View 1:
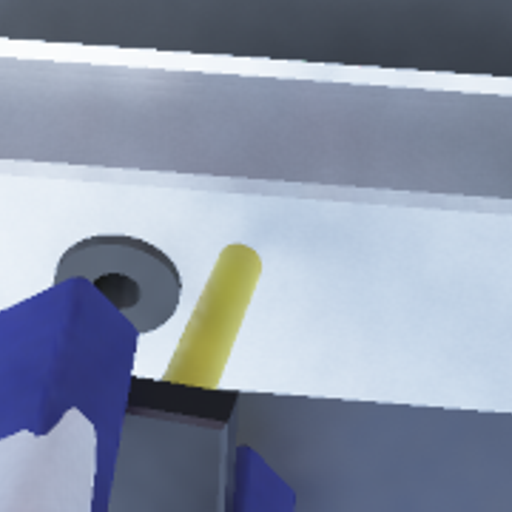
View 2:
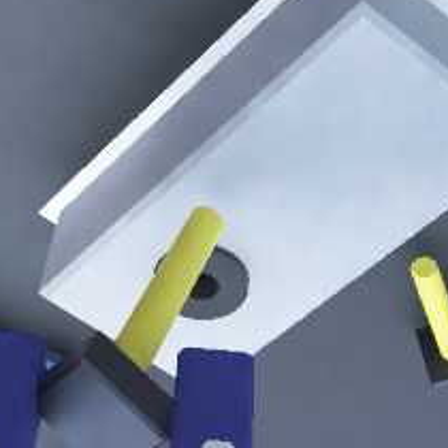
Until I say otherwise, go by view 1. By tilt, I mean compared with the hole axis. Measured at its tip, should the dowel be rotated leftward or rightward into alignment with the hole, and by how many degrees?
Leftward, 10°
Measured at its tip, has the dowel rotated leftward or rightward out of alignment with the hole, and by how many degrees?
Rightward, 10°
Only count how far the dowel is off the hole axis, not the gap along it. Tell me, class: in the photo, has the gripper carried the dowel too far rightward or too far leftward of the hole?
It has carried it too far rightward.
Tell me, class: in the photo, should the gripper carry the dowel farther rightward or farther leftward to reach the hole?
It should carry it farther leftward.
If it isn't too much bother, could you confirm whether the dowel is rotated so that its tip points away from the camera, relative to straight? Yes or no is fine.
Yes
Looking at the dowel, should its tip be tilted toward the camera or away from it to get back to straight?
toward
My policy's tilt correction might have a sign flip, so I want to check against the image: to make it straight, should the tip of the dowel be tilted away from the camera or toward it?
The tip should be tilted toward the camera.
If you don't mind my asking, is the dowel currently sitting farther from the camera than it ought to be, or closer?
closer
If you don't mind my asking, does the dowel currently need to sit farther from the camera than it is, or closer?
farther
